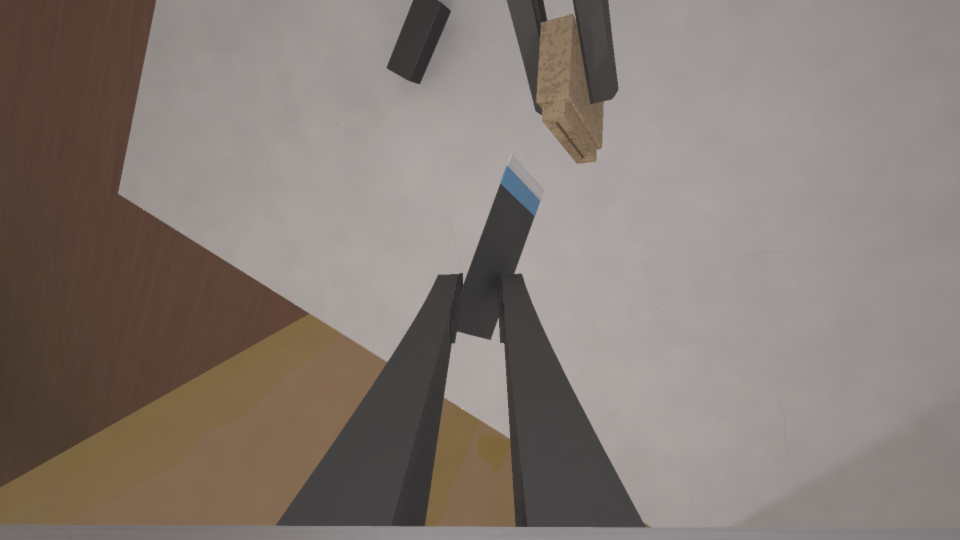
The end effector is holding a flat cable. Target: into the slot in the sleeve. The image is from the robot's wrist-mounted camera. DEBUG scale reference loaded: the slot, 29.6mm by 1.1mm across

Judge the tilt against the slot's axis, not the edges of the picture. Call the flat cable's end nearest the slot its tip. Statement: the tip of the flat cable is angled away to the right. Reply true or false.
true

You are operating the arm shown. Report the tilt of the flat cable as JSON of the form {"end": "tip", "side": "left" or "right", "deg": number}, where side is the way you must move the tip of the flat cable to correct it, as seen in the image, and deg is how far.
{"end": "tip", "side": "left", "deg": 16}

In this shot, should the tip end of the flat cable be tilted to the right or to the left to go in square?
It should be tilted to the left.

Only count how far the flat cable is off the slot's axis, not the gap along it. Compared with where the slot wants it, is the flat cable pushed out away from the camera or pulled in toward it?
Pushed out

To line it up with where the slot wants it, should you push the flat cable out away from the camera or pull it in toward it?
Pull in

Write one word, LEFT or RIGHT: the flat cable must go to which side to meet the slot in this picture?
RIGHT

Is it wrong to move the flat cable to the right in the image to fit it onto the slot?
No

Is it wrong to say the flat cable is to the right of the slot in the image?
Yes
